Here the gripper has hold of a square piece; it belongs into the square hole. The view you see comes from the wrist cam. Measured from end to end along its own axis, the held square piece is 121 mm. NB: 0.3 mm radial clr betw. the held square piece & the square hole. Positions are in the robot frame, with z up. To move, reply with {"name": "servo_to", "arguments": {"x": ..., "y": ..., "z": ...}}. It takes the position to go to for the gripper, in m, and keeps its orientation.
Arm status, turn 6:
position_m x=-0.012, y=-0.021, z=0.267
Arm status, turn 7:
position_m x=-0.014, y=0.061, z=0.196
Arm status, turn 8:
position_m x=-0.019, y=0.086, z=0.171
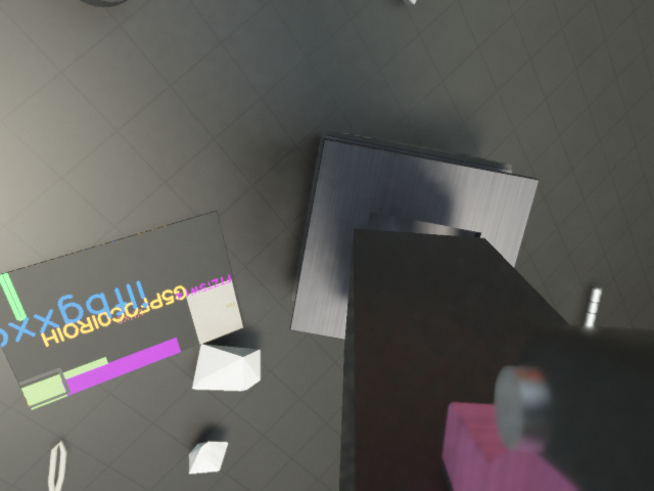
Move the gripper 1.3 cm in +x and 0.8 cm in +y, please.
{"name": "servo_to", "arguments": {"x": -0.006, "y": 0.094, "z": 0.171}}
